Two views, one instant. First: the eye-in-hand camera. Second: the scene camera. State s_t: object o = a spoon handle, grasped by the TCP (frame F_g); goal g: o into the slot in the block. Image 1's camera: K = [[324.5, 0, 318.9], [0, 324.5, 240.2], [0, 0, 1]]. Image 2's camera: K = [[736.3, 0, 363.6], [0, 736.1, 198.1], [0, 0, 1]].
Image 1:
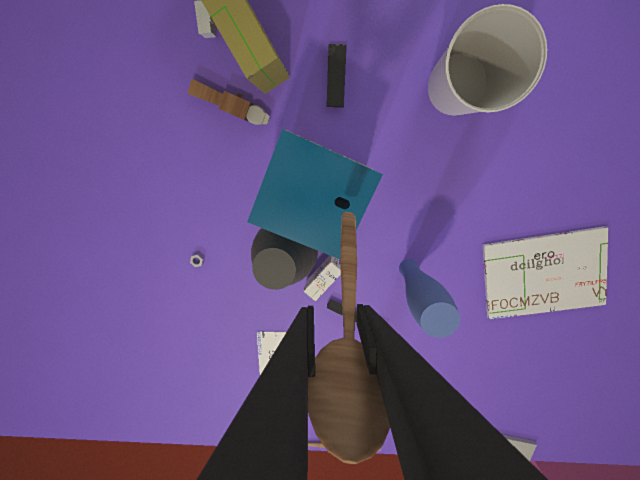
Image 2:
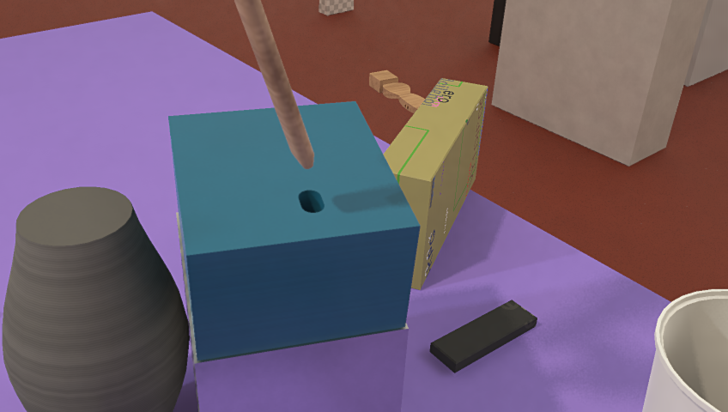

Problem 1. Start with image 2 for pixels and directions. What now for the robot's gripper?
Tilt the spoon handle's rear end 17° right and 5° away from the camera, pivoting on its leading end. Twist it 15° clockwise, as seen from its rear end. Move the spoon handle 1.7 mm right and 4.3 mm away from the camera. Then push it straight in.
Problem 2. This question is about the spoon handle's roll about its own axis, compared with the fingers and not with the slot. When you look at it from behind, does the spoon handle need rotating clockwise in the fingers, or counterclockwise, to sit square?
counterclockwise
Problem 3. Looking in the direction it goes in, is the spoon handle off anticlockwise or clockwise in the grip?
clockwise
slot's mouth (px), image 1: [342, 203]
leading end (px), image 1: [348, 214]
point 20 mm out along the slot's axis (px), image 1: [345, 209]
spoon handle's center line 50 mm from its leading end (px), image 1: [348, 261]
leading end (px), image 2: [306, 163]
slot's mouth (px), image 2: [311, 201]
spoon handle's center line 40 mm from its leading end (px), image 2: [261, 38]
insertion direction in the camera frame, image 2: [-0.07, 0.79, 0.61]
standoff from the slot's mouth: 16.3 mm
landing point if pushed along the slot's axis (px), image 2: [305, 210]
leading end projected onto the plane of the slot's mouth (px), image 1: [345, 208]
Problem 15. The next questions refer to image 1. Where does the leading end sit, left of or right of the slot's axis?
right
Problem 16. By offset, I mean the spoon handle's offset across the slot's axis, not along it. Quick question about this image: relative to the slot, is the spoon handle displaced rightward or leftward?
It's displaced rightward.
